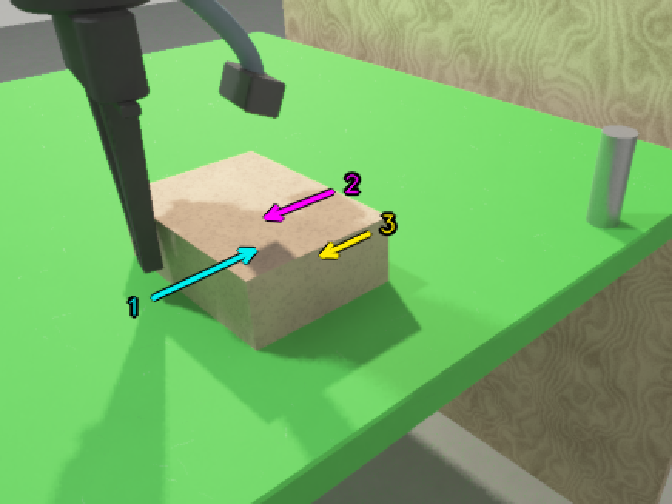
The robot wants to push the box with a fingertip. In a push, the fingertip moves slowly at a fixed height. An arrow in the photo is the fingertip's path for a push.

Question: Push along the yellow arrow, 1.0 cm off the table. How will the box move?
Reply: It slides, and turns clockwise by about 15° (seen from above).
